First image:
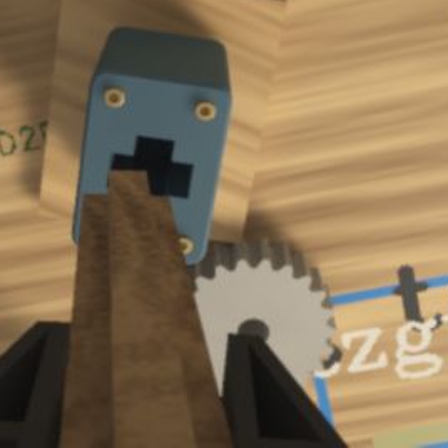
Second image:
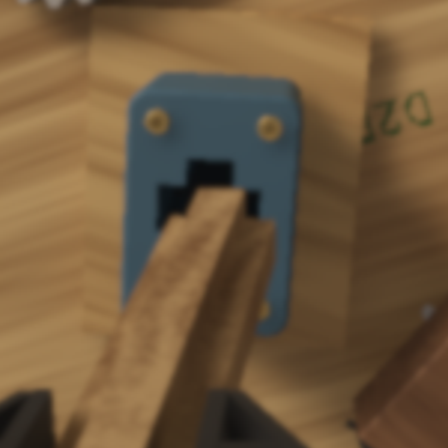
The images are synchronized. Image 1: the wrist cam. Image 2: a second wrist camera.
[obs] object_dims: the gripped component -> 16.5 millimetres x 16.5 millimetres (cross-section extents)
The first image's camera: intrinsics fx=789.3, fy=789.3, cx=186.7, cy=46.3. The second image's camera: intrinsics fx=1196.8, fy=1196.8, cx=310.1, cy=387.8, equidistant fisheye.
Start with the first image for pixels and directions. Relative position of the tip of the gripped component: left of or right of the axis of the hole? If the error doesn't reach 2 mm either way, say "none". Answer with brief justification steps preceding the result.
Leading end at [125, 212], hole at [149, 175]
Gap along the axis ≈ 18.1 mm
Pushed straight in, it lands at [132, 171]
Its miss has a component of 17.8 px left
Scale that way ≈ 4.68 px/mm
Offset = 17.8 / 4.68 = 3.8 mm
=> left
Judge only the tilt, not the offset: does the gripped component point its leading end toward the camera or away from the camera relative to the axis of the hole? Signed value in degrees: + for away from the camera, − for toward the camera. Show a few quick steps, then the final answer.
If it were straight, the gripped component would be seen about 29° from end-on
It's seen about 19° from end-on
Its back end leans 29 - 19 = 10° toward the camera, so its leading end points away from the camera
=> 10
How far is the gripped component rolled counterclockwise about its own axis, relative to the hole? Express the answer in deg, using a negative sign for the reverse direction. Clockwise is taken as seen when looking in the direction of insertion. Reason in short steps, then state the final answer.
Across its leading end, its midline runs from [81, 211] to [167, 214]
Matched to the hole, that would run from [82, 208] to [167, 216]
So it's rolled about 4° counterclockwise
=> 4
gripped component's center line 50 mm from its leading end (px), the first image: [134, 340]
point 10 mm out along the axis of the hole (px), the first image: [146, 197]
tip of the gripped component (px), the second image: [223, 238]
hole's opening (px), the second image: [208, 210]
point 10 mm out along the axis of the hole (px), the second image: [203, 222]
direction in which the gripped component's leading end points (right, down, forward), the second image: [0.09, -0.50, 0.86]
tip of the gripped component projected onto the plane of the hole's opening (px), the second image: [229, 214]
